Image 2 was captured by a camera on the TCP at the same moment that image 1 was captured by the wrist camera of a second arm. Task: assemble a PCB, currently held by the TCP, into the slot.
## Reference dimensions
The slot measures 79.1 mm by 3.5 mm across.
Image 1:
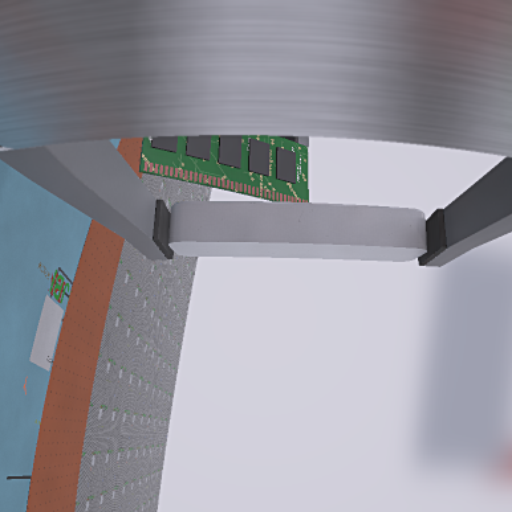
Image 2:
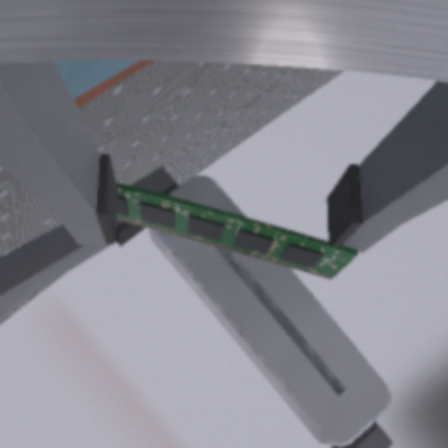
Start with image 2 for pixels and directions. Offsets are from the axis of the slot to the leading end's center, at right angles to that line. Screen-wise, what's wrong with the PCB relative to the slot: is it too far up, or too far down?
It's too far up on the screen.
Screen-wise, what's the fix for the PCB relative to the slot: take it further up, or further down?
Take it further down on the screen.
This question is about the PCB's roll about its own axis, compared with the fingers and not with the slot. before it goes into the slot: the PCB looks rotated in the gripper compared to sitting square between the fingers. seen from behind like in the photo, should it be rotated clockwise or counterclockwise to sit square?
counterclockwise
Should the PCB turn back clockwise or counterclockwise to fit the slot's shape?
clockwise
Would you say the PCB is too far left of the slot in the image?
Yes
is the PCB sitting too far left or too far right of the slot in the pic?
too far left
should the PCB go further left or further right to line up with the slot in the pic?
further right
